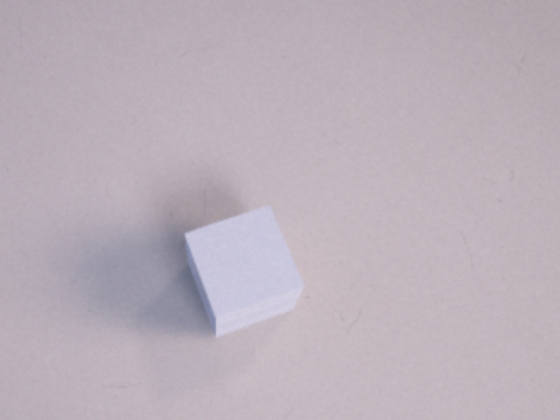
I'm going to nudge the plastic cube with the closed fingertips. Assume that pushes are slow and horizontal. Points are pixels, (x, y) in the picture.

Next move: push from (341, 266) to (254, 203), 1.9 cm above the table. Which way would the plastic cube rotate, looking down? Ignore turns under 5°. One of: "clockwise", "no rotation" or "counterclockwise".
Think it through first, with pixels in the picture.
In the picture, it goes mostly left.
The center of mass is at (241, 273). Projected to the push's height, it's at (242, 266).
The push's line passes above the center of mass.
Pushing left, above the center of mass, turns it counterclockwise.
Answer: counterclockwise
